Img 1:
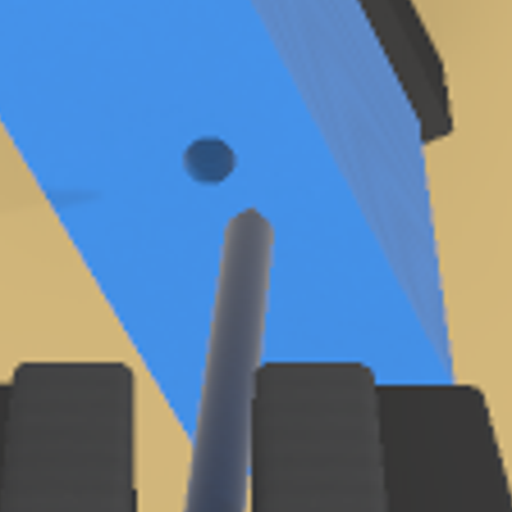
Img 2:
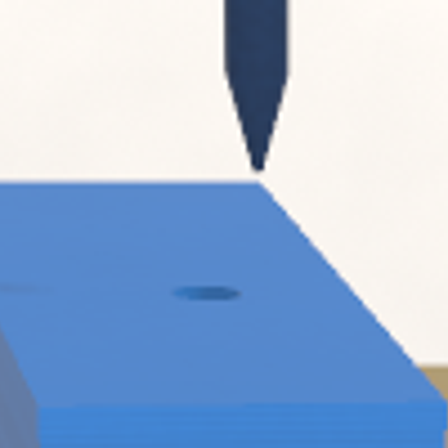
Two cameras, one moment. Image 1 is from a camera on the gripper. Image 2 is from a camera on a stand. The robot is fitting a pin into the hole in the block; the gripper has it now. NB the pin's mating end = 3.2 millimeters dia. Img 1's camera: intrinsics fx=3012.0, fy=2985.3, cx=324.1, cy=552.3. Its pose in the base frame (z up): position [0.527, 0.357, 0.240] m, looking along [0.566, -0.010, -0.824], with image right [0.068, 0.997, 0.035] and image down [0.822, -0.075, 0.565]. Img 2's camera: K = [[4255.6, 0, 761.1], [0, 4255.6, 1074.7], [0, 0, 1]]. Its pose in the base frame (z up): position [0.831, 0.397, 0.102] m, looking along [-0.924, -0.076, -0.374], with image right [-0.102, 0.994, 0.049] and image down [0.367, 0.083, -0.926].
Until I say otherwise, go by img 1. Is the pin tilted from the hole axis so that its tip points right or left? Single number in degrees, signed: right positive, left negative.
3
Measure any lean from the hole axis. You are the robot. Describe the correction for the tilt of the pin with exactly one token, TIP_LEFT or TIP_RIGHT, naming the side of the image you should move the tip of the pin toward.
TIP_LEFT
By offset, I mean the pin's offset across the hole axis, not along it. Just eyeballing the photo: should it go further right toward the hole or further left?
It should go further left.
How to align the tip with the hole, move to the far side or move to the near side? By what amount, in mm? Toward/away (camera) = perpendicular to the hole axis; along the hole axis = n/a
near side, 0.4 mm
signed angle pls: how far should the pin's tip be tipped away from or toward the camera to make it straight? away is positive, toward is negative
-8°
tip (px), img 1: [252, 210]
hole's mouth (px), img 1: [209, 160]
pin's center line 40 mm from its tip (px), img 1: [221, 459]
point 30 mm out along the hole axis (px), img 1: [210, 390]
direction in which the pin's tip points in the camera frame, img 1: [0.02, -0.44, 0.90]
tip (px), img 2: [257, 171]
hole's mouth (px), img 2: [206, 293]
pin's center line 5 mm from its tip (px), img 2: [257, 69]
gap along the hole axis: 6.5 mm
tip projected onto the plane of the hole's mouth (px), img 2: [257, 299]
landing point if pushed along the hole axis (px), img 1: [250, 165]
